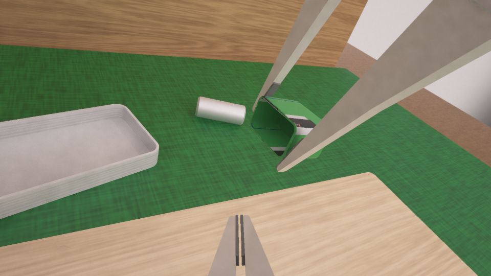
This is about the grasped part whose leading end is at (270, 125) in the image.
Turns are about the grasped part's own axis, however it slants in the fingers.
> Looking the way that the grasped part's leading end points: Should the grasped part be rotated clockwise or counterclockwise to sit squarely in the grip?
counterclockwise
